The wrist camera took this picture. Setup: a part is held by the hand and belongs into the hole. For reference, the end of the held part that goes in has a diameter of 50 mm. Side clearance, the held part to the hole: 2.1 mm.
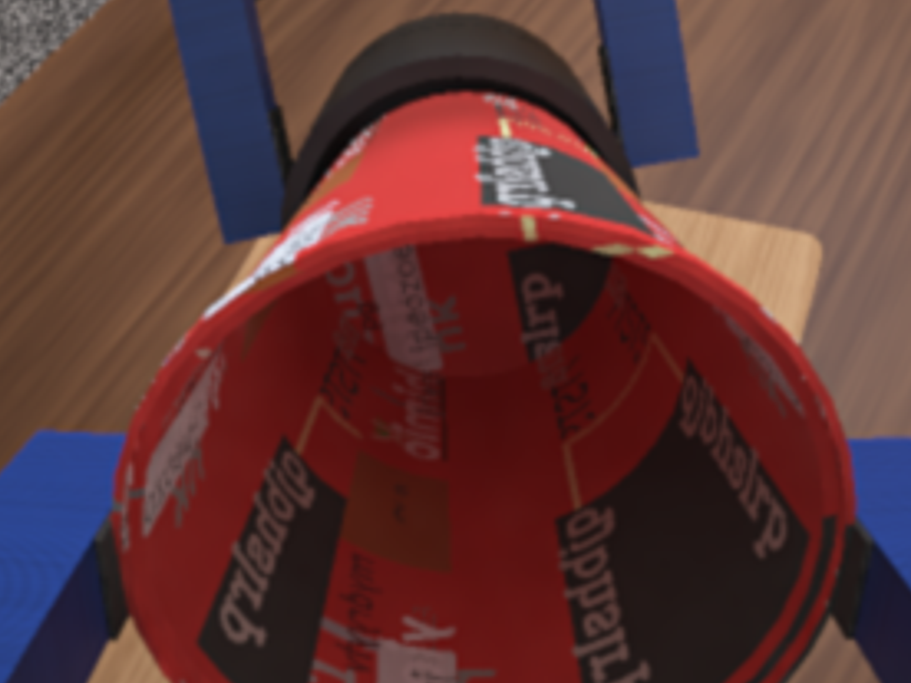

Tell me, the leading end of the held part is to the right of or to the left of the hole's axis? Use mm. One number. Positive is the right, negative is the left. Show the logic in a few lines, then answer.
Tip at [468, 242], hole at [461, 236]
Gap along the axis ≈ 3.2 mm
Pushed straight in, it lands at [467, 236]
Its miss has a component of 5.8 px to the right
Scale that way ≈ 6.0 px/mm
Offset = 5.8 / 6.0 = 1.0 mm
=> +1.0

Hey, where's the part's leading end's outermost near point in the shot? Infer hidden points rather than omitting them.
[460, 93]

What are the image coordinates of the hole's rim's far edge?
[469, 381]

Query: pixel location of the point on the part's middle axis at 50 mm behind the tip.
[476, 382]

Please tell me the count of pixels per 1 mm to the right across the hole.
6.0

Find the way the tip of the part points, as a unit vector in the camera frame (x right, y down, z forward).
[-0.02, -0.37, 0.93]

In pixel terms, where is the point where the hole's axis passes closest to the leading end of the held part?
[462, 243]
